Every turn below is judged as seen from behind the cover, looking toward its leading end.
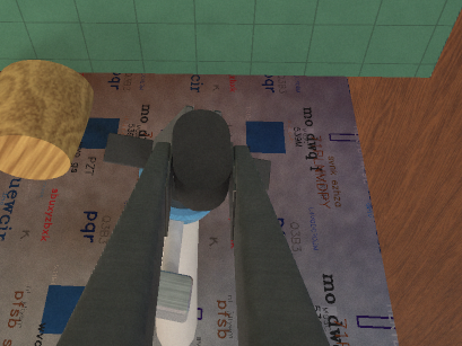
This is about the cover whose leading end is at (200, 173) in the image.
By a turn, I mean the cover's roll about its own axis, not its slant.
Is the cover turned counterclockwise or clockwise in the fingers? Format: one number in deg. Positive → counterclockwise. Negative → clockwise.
4
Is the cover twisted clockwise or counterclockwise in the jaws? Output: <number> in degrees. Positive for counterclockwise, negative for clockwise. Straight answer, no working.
4
